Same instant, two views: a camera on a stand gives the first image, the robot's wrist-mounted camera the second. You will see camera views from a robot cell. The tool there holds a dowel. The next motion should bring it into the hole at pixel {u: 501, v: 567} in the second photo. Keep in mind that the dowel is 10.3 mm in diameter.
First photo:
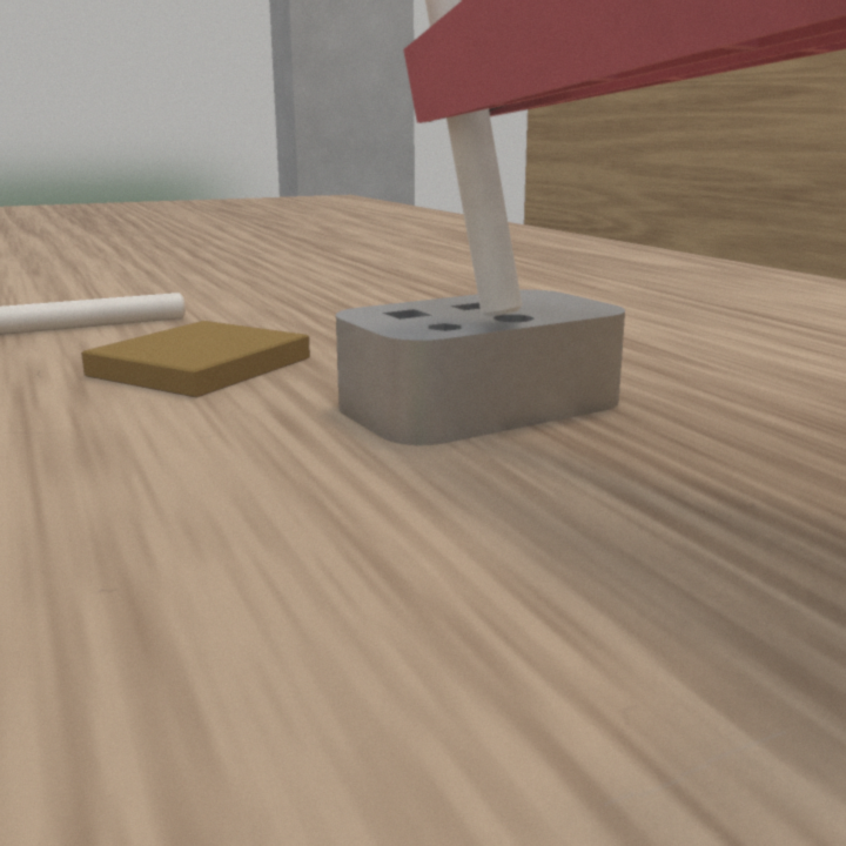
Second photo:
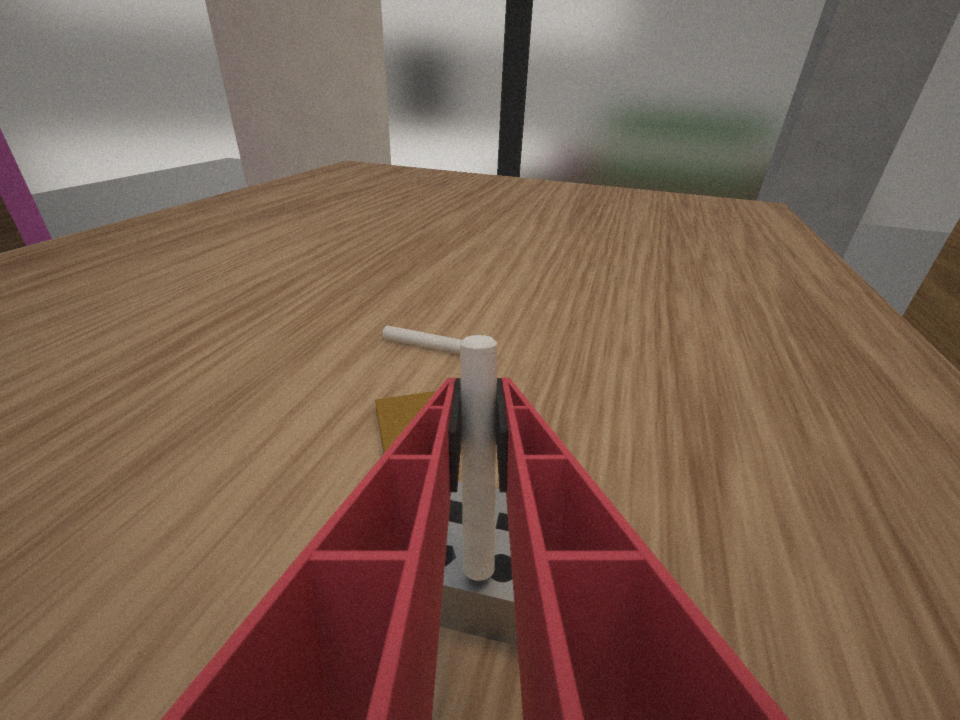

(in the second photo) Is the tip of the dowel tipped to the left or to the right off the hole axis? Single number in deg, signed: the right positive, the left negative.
3
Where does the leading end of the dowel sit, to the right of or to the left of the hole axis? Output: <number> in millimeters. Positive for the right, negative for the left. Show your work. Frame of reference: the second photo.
Tip at (478, 571), hole at (501, 567)
Gap along the axis ≈ 2.8 mm
Pushed straight in, it lands at (478, 576)
Its miss has a component of 22.6 px to the left
Scale that way ≈ 2.98 px/mm
Offset = 22.6 / 2.98 = 7.6 mm
So: -7.6
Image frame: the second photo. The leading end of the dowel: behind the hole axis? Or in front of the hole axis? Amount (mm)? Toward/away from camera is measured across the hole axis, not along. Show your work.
The second photo: tip at (478, 571), hole at (501, 567)
The first photo: tip at (502, 313), hole at (513, 318)
Let g be the gap along the axis, d the offset away from the second photo's camera, and s the offset to the right in the second photo
s ≈ -7.6 mm
In the second photo it looks -2.0 mm out along the axis: 0.56 g + 0.83 d + 0.03 s = -2.0
In the first photo it looks 1.1 mm out along the axis: 0.98 g + 0.14 d + 0.14 s = 1.1
Solving: g = 2.8 mm, d = -4.0 mm
So: In front, 4.0 mm
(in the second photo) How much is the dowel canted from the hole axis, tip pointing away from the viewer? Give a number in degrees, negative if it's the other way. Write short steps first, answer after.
If it were straight, the dowel would be seen about 33° from end-on
It's seen about 47° from end-on
Its top leans 47 - 33 = 14° away from the viewer, so its tip points toward the viewer
So: -14
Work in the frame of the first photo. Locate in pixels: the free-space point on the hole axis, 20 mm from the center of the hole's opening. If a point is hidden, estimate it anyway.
(515, 239)
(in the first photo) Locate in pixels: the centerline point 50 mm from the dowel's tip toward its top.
(466, 106)
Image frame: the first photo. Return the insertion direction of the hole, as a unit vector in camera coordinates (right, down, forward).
[0.00, 0.95, 0.32]
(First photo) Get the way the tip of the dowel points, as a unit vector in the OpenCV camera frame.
[0.19, 0.97, 0.16]
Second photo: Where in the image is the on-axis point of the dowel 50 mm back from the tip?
(478, 435)
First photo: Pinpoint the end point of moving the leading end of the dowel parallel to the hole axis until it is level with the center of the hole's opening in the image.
(502, 324)
